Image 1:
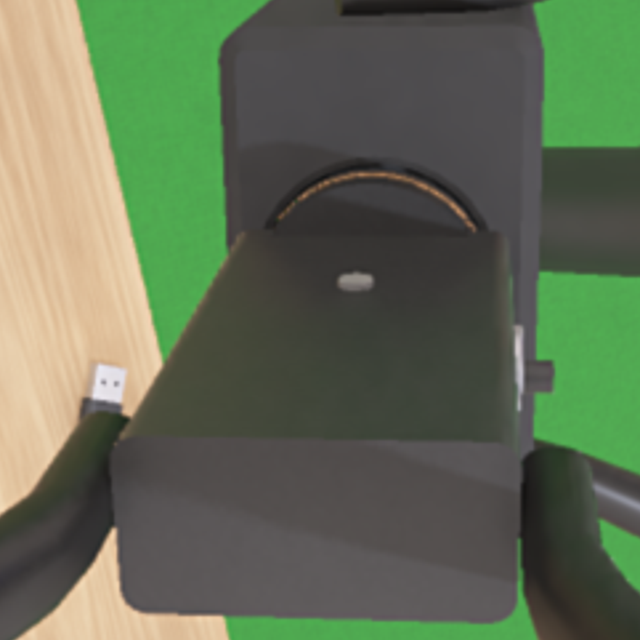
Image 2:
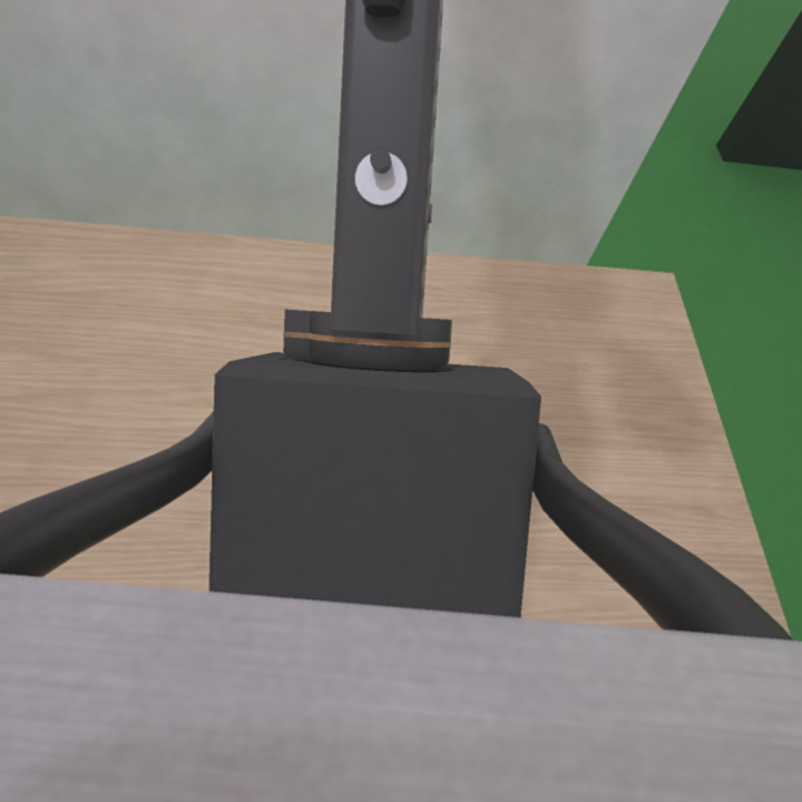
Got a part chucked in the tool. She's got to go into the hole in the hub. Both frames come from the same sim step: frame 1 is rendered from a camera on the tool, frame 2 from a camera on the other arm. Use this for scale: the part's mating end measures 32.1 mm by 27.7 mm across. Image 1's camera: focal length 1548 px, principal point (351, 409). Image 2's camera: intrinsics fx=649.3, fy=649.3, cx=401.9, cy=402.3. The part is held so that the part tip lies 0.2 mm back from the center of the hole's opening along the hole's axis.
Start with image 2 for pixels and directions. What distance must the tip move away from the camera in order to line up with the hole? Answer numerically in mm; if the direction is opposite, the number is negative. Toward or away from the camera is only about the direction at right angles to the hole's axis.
0.0
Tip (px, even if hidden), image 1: (376, 279)
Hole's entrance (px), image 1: (376, 279)
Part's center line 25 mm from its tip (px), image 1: (360, 345)
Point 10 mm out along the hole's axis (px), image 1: (370, 303)
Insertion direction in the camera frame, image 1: [0.08, -0.36, 0.93]
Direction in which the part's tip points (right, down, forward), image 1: [0.08, -0.36, 0.93]
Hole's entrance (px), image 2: (378, 364)
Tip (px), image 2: (378, 363)
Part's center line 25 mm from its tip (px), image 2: (386, 233)
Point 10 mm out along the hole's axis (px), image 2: (381, 313)
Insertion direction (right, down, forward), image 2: [-0.06, 0.99, 0.13]
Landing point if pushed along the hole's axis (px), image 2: (378, 364)
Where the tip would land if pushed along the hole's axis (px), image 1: (376, 278)
